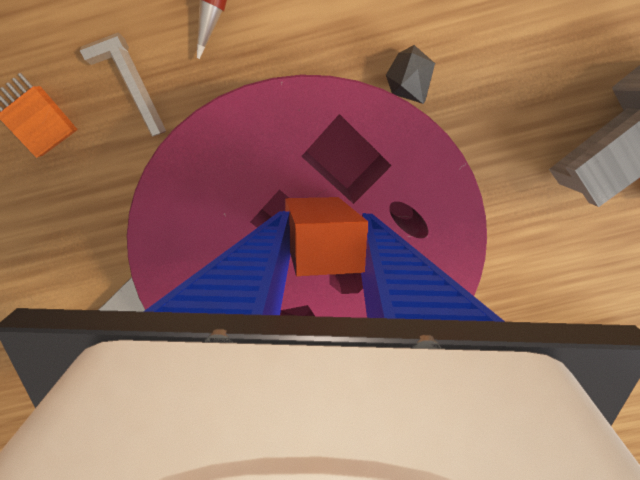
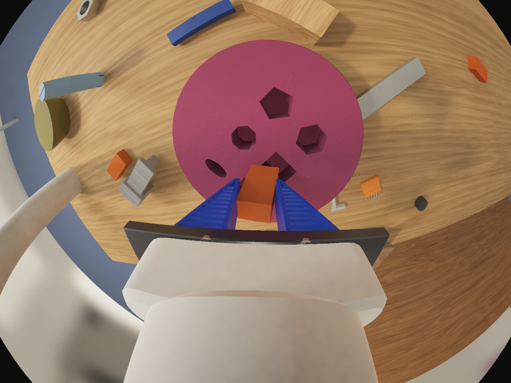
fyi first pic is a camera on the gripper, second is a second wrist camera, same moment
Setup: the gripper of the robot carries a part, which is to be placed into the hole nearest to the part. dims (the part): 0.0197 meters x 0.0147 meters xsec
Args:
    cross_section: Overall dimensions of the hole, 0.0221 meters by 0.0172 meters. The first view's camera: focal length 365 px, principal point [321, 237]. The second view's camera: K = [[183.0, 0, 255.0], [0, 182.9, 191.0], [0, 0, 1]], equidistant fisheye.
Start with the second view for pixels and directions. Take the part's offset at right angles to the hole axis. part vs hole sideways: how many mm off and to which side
9.6 mm, left

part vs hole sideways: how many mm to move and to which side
9.6 mm, right

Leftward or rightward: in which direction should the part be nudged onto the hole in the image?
Rightward

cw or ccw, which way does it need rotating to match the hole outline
cw

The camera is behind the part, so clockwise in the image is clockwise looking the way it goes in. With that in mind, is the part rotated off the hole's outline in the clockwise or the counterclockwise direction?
It's rotated off in the counterclockwise direction.

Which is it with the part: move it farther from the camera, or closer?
Move it closer to the camera, 3.5 mm.

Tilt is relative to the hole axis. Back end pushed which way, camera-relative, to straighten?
Toward the camera.

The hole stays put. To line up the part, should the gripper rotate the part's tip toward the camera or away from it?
Rotate the tip 6.9° away from the camera.

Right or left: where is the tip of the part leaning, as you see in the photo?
right
